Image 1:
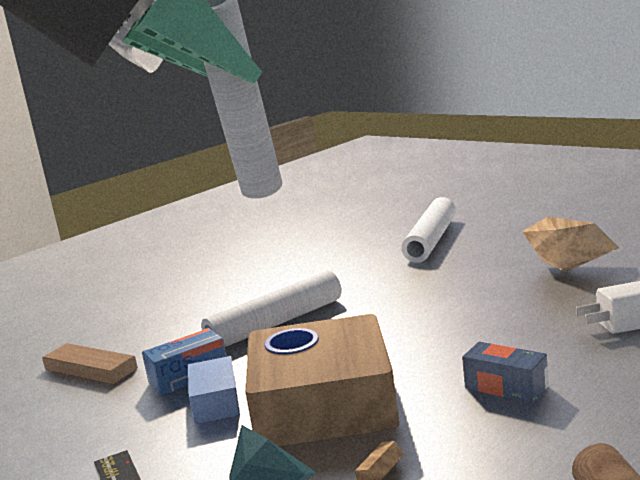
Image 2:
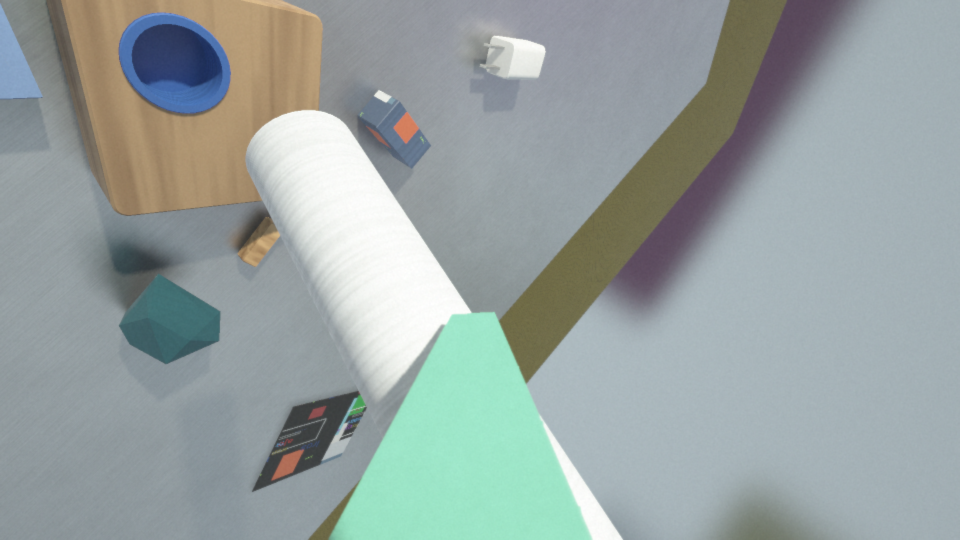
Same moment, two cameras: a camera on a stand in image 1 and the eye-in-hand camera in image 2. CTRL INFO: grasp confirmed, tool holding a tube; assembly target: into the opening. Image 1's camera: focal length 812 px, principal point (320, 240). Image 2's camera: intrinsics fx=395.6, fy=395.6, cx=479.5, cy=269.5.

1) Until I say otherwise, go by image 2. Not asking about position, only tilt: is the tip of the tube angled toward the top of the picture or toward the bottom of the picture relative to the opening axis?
Up
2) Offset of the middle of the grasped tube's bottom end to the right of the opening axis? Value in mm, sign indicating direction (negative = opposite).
-0.8
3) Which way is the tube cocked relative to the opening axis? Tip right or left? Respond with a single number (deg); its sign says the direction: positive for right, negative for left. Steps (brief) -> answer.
Tip at (303, 156)
50 mm back along its center line: (410, 338)
If it were straight, that would be at (452, 273)
The difference has a component of 48.6 px left
At about 5.46 px/mm, that's 48.6 / 5.46 = 8.9 mm
Its tail end leans asin(8.9 / 50) = 10° that way, so its tip points right
=> 10
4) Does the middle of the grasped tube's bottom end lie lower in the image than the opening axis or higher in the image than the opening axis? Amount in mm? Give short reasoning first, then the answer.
Tip at (303, 156), opening at (180, 67)
Gap along the axis ≈ 92.7 mm
Pushed straight in, it lands at (167, 49)
Its miss has a component of 20.9 px toward the top of the picture
Scale that way ≈ 3.52 px/mm
Offset = 20.9 / 3.52 = 5.9 mm
=> Higher, 5.9 mm
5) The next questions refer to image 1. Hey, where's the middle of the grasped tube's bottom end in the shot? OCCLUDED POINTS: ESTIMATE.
(261, 186)
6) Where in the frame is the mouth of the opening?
(291, 339)
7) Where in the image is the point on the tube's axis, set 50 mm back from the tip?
(240, 107)
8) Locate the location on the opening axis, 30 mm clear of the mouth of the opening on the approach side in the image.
(283, 292)
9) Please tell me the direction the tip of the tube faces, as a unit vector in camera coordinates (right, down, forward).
[0.18, 0.79, 0.59]
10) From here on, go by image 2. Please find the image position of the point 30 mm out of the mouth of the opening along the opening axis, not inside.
(213, 94)
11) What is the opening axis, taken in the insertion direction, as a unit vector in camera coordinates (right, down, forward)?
[-0.71, -0.53, 0.47]
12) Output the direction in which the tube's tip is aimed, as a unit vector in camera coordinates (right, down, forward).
[-0.54, -0.77, 0.34]
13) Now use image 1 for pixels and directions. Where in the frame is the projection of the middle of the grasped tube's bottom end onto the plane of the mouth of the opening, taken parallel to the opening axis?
(286, 336)
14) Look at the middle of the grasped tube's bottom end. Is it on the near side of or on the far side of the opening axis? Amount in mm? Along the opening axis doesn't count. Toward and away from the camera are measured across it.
Far side, 5.3 mm
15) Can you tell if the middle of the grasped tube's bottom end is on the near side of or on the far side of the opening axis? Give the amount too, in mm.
Far side, 5.3 mm
